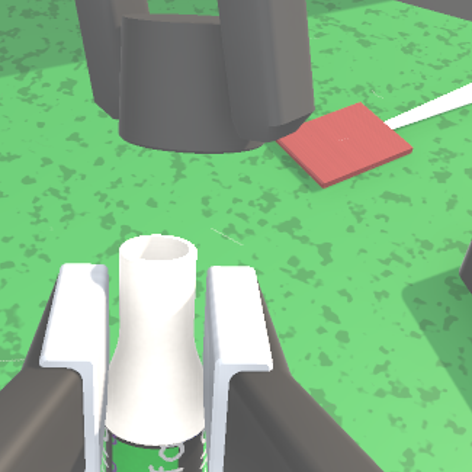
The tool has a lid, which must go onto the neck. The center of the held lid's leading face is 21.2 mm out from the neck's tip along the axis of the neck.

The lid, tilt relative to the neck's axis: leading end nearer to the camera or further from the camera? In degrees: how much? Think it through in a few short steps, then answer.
If it were straight, the lid would be seen about 75° from end-on
It's seen about 79° from end-on
Its back end leans 79 - 75 = 4° further from the camera, so its leading end points nearer to the camera
Answer: nearer, 4°

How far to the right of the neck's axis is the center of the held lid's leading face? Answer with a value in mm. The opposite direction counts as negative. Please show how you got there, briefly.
Leading end at (191,139), neck at (158,248)
Gap along the axis ≈ 21.2 mm
Pushed straight on, it lands at (185,316)
Its miss has a component of 29.4 px to the right
Scale that way ≈ 7.82 px/mm
Offset = 29.4 / 7.82 = 3.8 mm
Answer: +3.8

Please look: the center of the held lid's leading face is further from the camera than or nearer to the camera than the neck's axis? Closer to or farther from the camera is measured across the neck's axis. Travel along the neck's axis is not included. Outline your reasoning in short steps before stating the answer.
Leading end at (191,139), neck at (158,248)
Gap along the axis ≈ 21.2 mm
Pushed straight on, it lands at (185,316)
Its miss has a component of 66.4 px nearer to the camera
Scale that way ≈ 3.23 px/mm
Offset = 66.4 / 3.23 = 20.6 mm
Answer: nearer
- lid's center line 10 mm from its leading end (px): (197,42)
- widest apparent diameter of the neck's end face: 77 px
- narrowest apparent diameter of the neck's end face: 29 px
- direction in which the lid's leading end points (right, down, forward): [-0.04, 0.94, 0.34]
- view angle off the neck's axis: 68°
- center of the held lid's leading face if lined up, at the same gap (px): (160,95)
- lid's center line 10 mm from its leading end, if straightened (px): (194,43)
